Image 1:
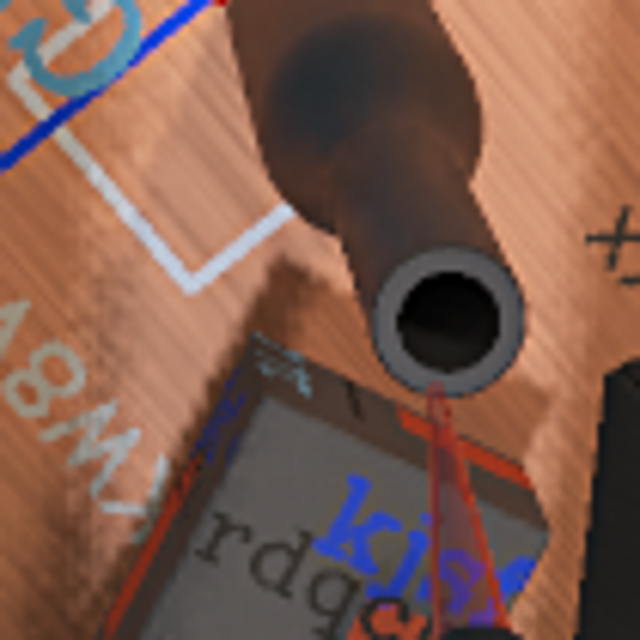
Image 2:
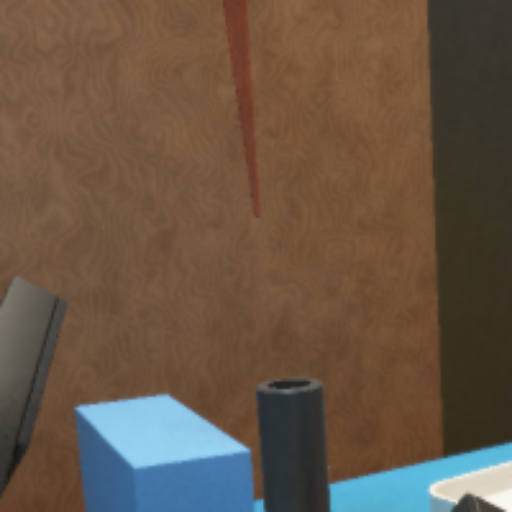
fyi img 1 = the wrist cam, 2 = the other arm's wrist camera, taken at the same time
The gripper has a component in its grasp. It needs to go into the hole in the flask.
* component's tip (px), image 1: (435, 387)
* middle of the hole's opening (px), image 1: (448, 322)
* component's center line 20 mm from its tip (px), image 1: (450, 487)
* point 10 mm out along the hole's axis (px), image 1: (461, 353)
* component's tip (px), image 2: (257, 216)
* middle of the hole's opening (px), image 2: (289, 384)
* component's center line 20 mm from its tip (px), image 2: (244, 99)
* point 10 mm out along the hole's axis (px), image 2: (286, 328)
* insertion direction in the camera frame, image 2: [0.07, 0.97, 0.21]
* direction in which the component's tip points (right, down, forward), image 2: [0.11, 0.95, 0.29]
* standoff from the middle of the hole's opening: 29.9 mm
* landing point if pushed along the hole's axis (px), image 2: (268, 383)
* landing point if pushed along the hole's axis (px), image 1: (400, 292)
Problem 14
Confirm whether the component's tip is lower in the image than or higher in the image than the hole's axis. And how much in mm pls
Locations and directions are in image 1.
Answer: 2.4 mm higher
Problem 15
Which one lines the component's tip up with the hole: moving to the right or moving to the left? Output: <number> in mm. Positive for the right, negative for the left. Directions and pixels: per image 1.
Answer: 3.7
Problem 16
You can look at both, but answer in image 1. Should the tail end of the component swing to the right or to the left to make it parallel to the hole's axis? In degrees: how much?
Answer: 2° right
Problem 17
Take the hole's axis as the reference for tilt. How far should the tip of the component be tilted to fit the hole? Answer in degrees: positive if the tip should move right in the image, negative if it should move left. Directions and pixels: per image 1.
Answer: -2°
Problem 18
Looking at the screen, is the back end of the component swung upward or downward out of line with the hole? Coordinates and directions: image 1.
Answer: downward
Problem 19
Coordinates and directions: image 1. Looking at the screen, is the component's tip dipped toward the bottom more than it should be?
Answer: No
